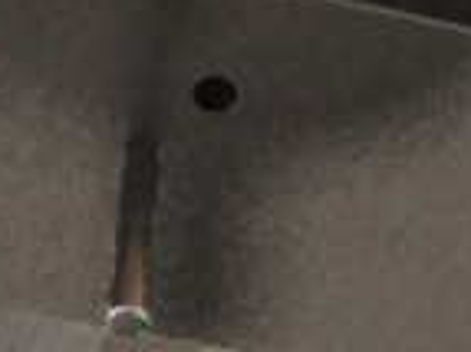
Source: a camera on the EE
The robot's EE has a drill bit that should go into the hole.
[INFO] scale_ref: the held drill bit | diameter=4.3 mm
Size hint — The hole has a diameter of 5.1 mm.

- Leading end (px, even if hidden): (143, 148)
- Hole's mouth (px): (214, 95)
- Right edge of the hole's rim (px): (236, 96)
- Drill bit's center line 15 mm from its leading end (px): (135, 234)
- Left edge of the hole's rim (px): (192, 94)
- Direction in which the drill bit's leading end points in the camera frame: [0.05, -0.60, 0.80]
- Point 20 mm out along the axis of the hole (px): (215, 209)
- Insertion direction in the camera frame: [0.04, -0.59, 0.80]
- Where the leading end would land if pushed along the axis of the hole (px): (143, 141)

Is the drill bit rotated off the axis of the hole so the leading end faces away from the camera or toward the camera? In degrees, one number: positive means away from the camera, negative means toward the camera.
0

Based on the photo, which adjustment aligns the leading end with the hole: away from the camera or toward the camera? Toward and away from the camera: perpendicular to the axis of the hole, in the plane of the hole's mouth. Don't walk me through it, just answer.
Toward

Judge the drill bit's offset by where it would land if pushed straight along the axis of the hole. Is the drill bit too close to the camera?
No.
